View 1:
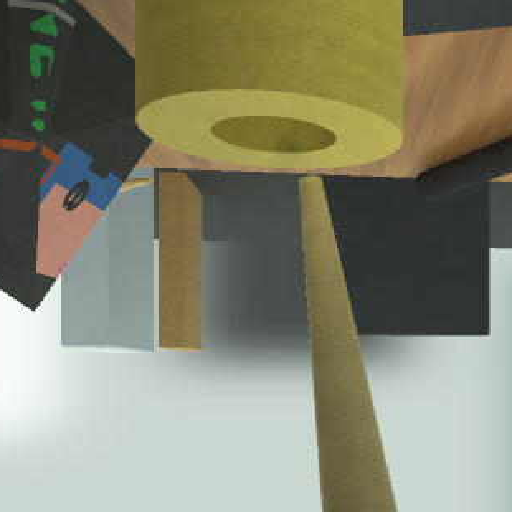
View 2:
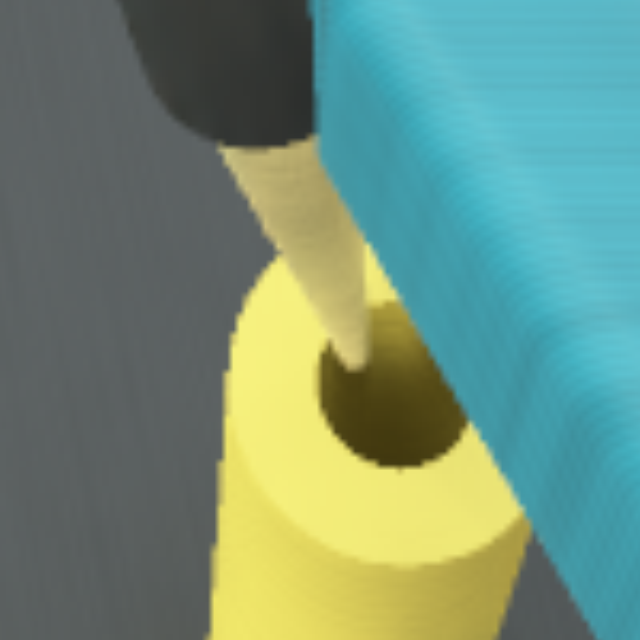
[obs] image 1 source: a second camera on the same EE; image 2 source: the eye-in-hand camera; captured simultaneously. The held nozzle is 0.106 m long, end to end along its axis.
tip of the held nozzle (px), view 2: (354, 352)
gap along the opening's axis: 2.9 mm
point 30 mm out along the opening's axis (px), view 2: (437, 166)
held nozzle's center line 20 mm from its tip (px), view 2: (314, 215)
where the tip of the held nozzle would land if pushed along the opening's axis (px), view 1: (310, 138)

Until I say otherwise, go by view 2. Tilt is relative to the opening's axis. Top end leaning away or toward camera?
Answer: toward

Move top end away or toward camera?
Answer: away
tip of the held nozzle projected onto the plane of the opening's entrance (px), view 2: (351, 370)
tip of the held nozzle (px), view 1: (310, 179)
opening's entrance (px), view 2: (395, 383)
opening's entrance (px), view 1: (274, 135)
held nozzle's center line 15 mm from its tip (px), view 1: (341, 390)

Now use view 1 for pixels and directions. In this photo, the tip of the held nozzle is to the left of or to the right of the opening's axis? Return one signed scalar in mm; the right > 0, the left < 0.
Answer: 2.4

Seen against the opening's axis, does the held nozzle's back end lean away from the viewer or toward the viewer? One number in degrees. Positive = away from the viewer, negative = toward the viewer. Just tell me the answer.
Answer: -2.4
